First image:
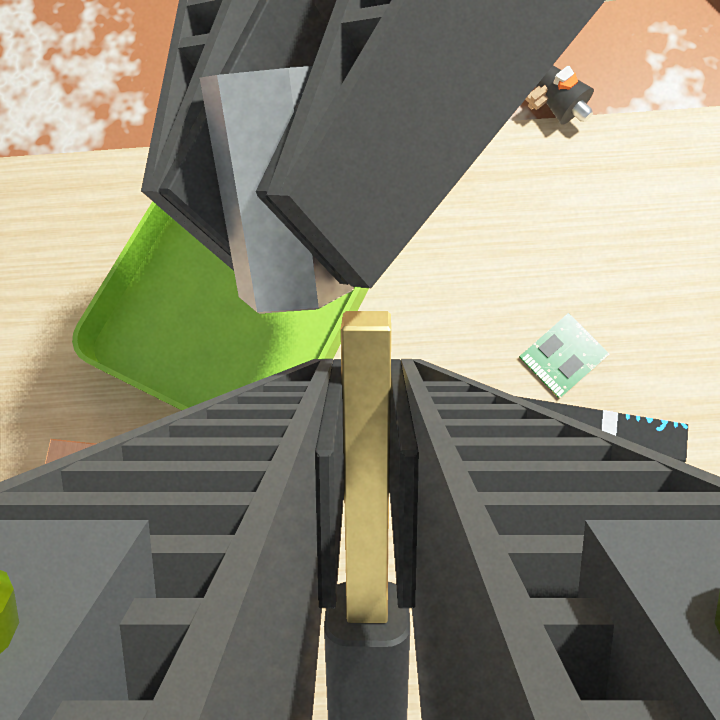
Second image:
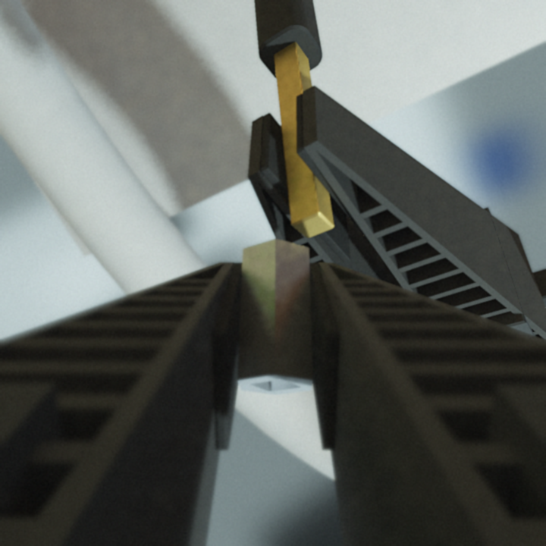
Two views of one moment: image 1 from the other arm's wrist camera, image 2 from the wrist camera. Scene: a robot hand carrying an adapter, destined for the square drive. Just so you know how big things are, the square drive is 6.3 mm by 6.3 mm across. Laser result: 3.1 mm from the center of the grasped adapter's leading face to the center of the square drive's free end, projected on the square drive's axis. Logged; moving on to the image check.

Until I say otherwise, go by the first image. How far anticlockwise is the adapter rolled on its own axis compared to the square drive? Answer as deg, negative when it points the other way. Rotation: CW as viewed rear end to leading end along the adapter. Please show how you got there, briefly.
Across its leading end, its midline runs from (242, 298) to (350, 291)
Matched to the square drive, that would run from (242, 299) to (350, 290)
So it's rolled about 2° clockwise
Answer: -2
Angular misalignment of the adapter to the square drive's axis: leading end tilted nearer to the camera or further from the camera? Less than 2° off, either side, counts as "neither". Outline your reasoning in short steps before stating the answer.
Leading end at (296, 295)
20 mm back along its center line: (272, 127)
If it were straight, that would be at (287, 126)
The difference has a component of 0.3 px further from the camera
At about 0.94 px/mm, that's 0.3 / 0.94 = 0.3 mm
Its rear end leans asin(0.3 / 20) = 1° that way, so its leading end points nearer to the camera
Answer: neither
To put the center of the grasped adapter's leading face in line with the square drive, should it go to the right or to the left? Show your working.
Leading end at (296, 295), square drive at (366, 318)
Gap along the axis ≈ 3.1 mm
Pushed straight on, it lands at (297, 318)
Its miss has a component of 69.0 px to the left
Scale that way ≈ 7.83 px/mm
Offset = 69.0 / 7.83 = 8.8 mm
Answer: right
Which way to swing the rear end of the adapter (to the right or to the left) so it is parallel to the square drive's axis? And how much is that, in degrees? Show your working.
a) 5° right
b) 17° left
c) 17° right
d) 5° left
Leading end at (296, 295)
20 mm back along its center line: (272, 127)
If it were straight, that would be at (287, 126)
The difference has a component of 15.1 px to the left
At about 8.89 px/mm, that's 15.1 / 8.89 = 1.7 mm
Its rear end leans asin(1.7 / 20) = 5° that way, so its leading end points to the right
Answer: a
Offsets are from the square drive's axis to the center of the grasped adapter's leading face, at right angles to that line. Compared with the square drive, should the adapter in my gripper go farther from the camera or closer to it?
It should go closer to the camera.
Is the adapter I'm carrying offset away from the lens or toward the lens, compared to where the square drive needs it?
It's offset away from the lens.
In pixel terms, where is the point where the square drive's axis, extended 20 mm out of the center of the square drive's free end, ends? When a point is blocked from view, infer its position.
(365, 155)
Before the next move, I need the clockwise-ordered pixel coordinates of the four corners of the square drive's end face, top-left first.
(345, 310), (387, 310), (388, 326), (343, 326)
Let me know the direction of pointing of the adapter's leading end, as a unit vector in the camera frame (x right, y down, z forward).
[0.09, 0.91, 0.41]
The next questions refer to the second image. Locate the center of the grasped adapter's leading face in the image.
(276, 256)
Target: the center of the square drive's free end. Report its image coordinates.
(313, 227)
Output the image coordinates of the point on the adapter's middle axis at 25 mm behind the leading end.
(275, 381)
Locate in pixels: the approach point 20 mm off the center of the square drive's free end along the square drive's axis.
(325, 322)
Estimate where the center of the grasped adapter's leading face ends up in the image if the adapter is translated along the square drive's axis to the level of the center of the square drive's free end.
(275, 242)
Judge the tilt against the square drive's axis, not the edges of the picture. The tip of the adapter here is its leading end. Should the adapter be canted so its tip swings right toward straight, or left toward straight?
Left
